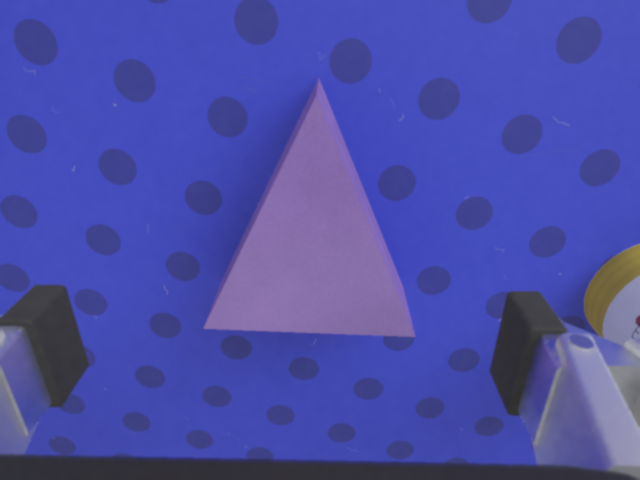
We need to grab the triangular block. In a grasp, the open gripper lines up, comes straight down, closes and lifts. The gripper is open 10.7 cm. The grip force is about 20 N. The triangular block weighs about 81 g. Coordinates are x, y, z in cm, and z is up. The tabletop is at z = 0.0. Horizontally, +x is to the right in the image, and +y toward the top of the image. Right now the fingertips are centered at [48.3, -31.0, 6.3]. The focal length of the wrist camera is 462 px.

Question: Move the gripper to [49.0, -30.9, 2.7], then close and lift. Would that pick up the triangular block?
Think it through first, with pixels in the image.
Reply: Open fingertips: [151, 254] and [483, 258]
Their height above the table: 2.7 cm
Way in: clear.
The fingers overlap it by 0.4 cm from their tips.
Width at the pads: 5.7 cm
Once gripped, the pads press on it about 25° from head-on.
Weight: about 81 g
Center of mass: [312, 243], 0.1 cm horizontally from the middle of where it's gripped
The pads can hold that.
Answer: Yes.

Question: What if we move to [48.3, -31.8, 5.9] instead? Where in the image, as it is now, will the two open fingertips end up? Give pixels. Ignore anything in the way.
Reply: [93, 339] and [487, 345]

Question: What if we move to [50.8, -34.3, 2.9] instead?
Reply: [217, 340] and [521, 345]
